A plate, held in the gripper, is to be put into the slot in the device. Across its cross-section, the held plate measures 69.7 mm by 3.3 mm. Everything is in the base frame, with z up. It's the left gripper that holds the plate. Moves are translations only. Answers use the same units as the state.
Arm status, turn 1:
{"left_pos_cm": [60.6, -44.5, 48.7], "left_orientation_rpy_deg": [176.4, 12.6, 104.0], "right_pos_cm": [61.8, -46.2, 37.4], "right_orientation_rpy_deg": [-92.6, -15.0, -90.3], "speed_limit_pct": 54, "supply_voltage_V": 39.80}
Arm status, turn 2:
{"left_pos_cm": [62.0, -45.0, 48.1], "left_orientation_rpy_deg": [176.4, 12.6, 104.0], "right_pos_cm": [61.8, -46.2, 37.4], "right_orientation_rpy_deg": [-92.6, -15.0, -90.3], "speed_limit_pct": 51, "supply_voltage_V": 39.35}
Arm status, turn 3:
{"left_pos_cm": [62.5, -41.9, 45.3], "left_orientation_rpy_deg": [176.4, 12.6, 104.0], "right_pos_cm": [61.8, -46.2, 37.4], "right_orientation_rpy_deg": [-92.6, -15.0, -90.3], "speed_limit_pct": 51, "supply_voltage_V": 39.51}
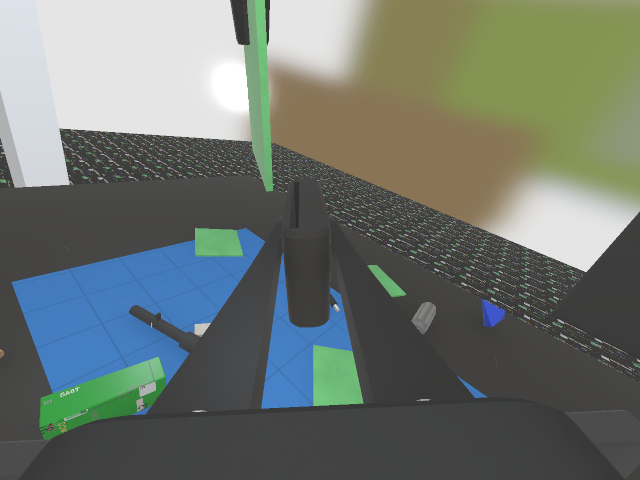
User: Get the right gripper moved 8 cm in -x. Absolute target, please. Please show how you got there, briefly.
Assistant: Now at [61.8, -46.2, 37.4]
Move by [-8.0, 0.0, 0.0]
x: 61.8 - 8.0 = 53.8
y: -46.2 + 0.0 = -46.2
z: 37.4 + 0.0 = 37.4
So: [53.8, -46.2, 37.4]
